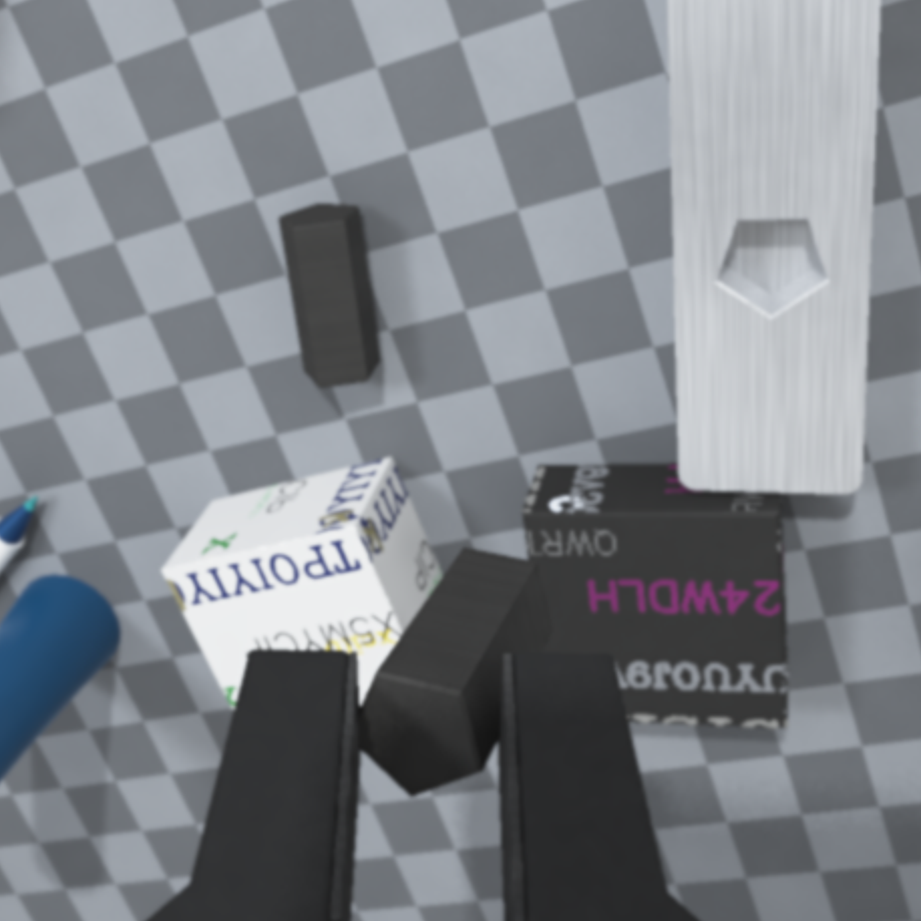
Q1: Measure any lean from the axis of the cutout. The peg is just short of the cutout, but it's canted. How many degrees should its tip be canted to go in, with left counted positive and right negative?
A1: +6°
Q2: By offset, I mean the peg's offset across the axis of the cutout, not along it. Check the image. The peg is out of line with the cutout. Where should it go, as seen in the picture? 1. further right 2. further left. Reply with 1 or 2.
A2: 1
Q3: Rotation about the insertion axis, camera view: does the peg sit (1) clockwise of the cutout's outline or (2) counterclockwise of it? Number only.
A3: 1
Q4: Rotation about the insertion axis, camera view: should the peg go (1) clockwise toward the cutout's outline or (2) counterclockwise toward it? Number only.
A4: 2
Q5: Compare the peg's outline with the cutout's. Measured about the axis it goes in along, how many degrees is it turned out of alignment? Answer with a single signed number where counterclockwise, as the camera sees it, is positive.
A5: -7 degrees
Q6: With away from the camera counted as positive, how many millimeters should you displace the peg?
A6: -18 mm
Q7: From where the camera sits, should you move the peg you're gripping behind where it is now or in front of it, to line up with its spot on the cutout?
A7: In front
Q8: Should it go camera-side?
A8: Yes.
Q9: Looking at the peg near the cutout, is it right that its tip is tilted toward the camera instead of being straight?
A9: No
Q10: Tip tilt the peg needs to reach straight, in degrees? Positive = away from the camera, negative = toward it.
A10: -6°
